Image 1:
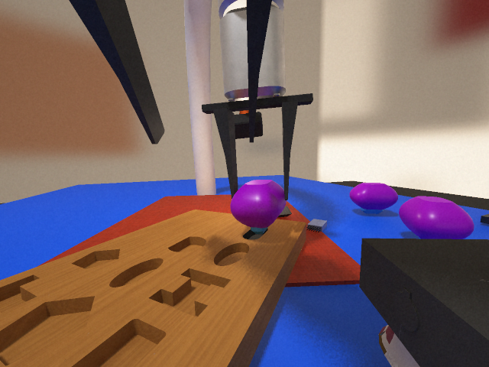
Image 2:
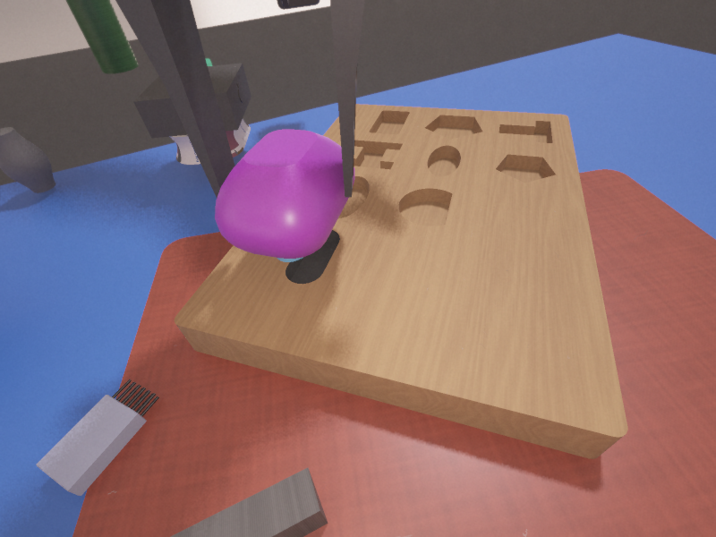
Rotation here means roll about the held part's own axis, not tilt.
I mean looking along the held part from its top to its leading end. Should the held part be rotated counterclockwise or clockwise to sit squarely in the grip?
counterclockwise
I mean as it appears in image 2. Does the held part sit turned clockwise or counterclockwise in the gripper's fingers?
clockwise
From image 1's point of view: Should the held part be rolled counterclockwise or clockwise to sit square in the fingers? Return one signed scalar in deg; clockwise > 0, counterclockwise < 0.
-14
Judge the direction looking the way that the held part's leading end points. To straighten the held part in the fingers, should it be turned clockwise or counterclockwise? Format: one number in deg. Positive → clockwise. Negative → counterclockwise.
-14
